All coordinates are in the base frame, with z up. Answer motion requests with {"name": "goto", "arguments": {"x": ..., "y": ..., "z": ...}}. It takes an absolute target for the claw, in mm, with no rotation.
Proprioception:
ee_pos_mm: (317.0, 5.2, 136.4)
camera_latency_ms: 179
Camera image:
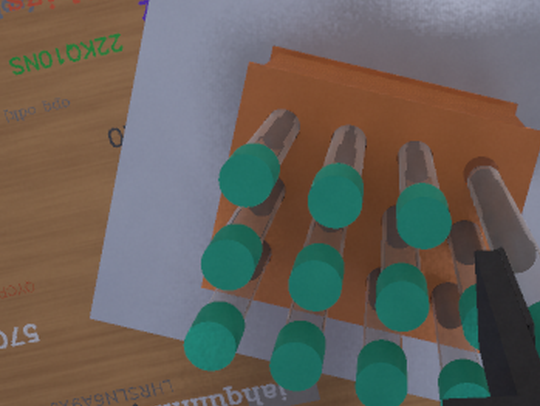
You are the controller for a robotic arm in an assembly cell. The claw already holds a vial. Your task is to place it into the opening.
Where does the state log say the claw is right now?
(317.0, 5.2, 136.4)

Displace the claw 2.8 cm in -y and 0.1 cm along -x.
{"name": "goto", "arguments": {"x": 316.0, "y": -22.8, "z": 136.4}}
